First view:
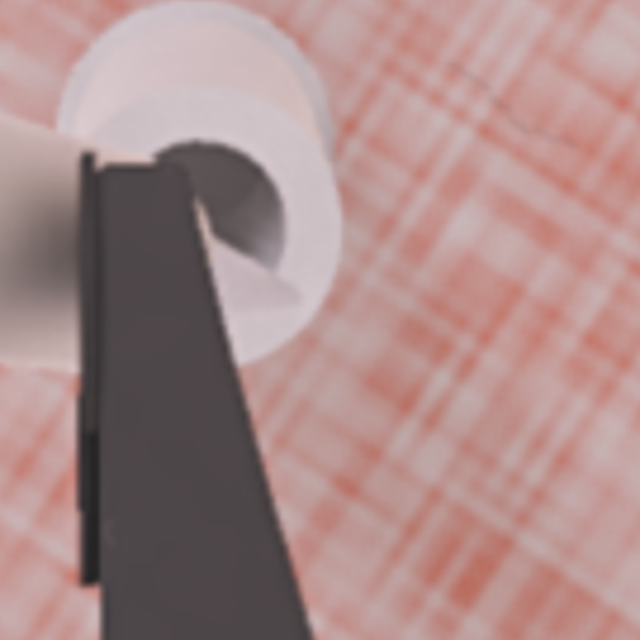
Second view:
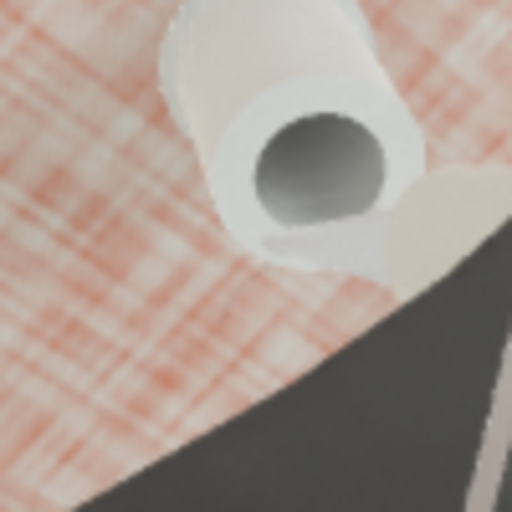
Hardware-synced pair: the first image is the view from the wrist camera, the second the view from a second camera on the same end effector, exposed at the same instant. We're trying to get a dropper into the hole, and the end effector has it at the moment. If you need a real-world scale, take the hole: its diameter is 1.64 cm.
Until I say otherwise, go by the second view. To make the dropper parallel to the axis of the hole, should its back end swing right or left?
Left
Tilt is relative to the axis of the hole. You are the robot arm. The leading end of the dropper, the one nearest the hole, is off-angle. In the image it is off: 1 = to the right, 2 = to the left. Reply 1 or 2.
2
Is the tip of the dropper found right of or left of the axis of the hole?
Left
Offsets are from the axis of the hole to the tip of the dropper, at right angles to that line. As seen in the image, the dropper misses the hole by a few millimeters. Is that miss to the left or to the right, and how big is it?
To the left, 9.0 mm
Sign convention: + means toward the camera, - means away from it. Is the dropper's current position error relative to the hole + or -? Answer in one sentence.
The error is -.
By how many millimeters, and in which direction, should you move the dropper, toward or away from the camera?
4.4 mm toward the camera
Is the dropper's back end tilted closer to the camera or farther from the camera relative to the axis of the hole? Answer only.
Closer
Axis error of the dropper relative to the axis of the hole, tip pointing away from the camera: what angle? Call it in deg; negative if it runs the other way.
+14
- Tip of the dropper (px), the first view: (290,297)
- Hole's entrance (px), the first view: (200,227)
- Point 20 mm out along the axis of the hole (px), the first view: (204,287)
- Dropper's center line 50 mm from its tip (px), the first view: (35,246)
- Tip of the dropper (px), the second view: (269,242)
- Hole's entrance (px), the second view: (321,174)
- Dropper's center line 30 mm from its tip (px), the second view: (413,247)
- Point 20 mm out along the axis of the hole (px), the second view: (355,247)
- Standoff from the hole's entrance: 3.1 mm
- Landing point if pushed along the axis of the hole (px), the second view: (265,231)
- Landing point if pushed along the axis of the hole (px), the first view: (288,288)
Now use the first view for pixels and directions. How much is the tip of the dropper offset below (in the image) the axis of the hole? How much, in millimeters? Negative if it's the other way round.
+5.6
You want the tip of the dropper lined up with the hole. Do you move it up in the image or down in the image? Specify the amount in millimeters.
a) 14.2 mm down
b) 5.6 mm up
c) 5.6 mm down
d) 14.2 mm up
b
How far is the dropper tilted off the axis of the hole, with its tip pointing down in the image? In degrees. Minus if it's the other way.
+18
